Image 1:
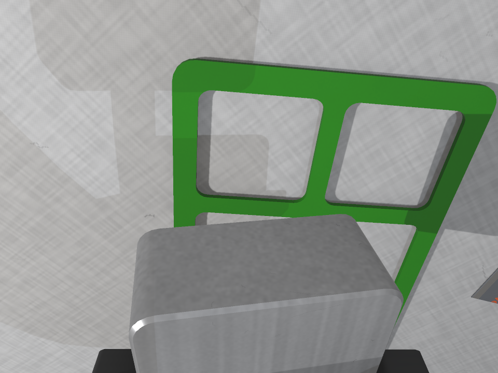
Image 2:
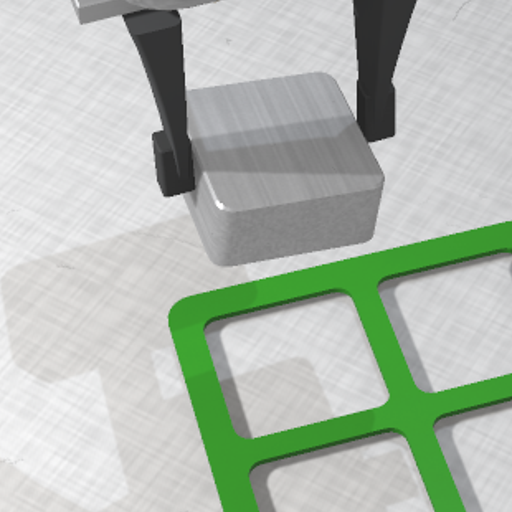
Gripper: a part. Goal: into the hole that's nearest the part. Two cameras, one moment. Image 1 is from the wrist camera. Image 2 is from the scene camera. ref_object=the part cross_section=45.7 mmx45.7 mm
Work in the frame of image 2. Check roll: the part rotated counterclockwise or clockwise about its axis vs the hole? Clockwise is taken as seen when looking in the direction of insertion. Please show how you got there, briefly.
Across its leading end, its midline runs from [189, 208] to [346, 182]
Matched to the hole, that would run from [188, 204] to [348, 186]
So it's rolled about 3° counterclockwise
=> counterclockwise

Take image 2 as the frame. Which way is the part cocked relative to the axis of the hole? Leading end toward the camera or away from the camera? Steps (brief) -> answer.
If it were straight, the part would be seen about 43° from end-on
It's seen about 45° from end-on
Its rear end leans 45 - 43 = 2° away from the camera, so its leading end points toward the camera
=> toward

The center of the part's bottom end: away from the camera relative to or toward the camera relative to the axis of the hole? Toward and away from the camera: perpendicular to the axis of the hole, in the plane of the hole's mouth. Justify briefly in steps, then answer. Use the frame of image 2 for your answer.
Image 2: leading end at [269, 195], hole at [295, 360]
Image 1: leading end at [248, 295], hole at [256, 151]
Let g be the gap along the axis, d the offset away from image 2's camera, and s the offset to the right in image 2
s ≈ -4.6 mm
In image 2 it looks 44.1 mm out along the axis: 0.62 g + 0.79 d + 0.01 s = 44.1
In image 1 it looks 33.2 mm out along the axis: 0.47 g - 0.81 d + 0.34 s = 33.2
Solving: g = 72.4 mm, d = -0.9 mm
=> toward

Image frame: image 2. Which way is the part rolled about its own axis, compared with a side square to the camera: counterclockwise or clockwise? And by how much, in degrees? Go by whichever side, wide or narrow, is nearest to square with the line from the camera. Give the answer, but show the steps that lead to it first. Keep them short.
Across its leading end, its midline runs from [189, 208] to [346, 182]
Square to the camera, that would run from [187, 183] to [351, 207]
So it's rolled about 24° counterclockwise
=> counterclockwise, 24°
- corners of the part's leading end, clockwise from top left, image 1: [138, 230], [355, 213], [325, 341], [159, 364]
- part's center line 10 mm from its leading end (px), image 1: [256, 332]
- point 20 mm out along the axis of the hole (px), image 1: [258, 178]
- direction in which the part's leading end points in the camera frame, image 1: [-0.17, -0.55, 0.82]
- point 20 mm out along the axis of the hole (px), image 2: [292, 317]
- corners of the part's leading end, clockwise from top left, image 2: [166, 151], [319, 127], [375, 240], [214, 269]
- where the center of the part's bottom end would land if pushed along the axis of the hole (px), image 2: [279, 364]
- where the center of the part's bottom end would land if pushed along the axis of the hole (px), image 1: [244, 150]

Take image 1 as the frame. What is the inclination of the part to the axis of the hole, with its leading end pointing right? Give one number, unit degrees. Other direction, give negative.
-8

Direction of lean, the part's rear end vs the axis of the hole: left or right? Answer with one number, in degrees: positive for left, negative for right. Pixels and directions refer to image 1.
-8
